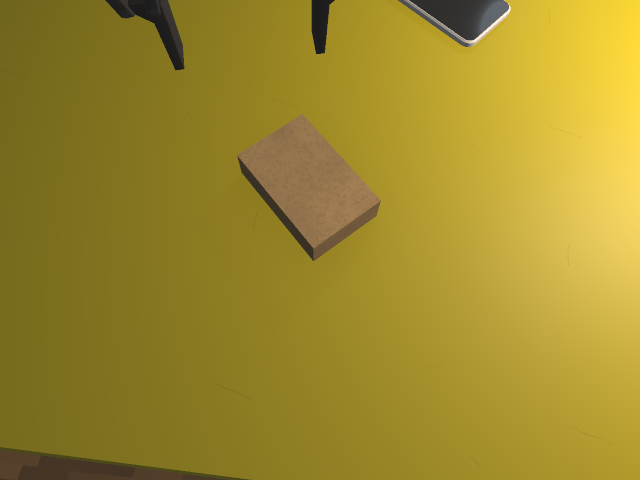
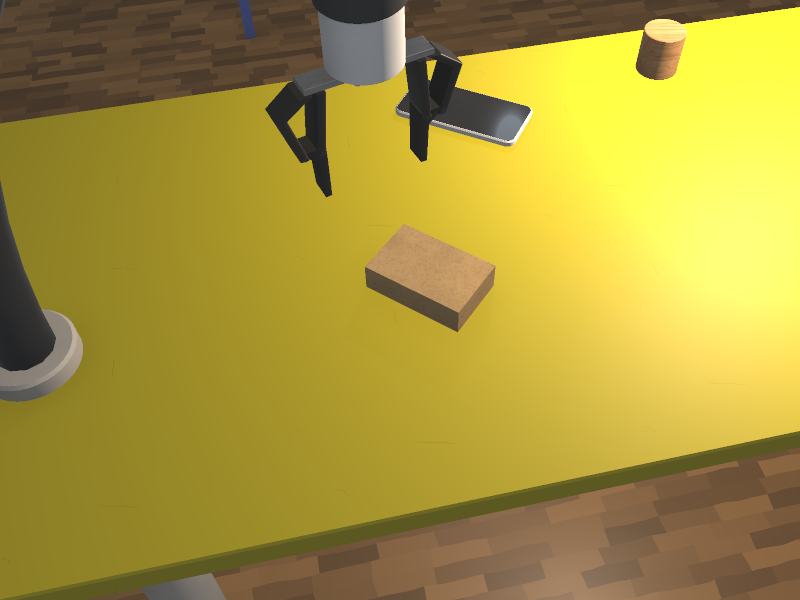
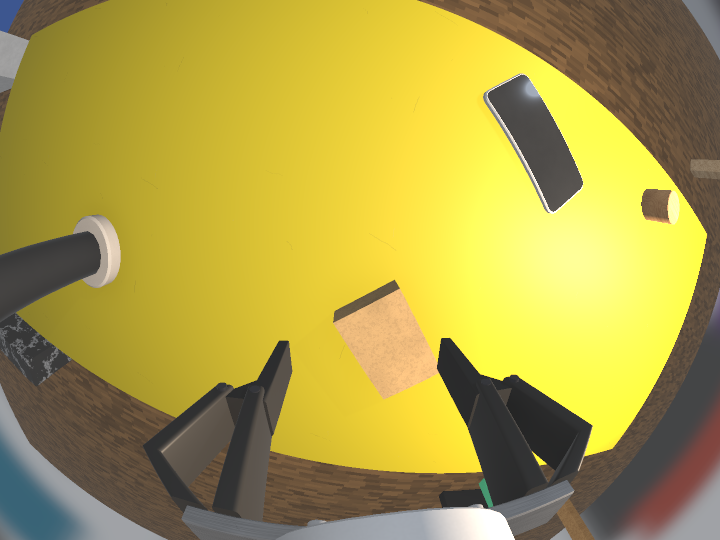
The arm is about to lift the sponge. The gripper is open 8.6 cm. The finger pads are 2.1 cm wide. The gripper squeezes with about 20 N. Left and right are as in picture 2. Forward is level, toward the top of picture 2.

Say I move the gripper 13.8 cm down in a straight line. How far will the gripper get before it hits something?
About 9.3 cm
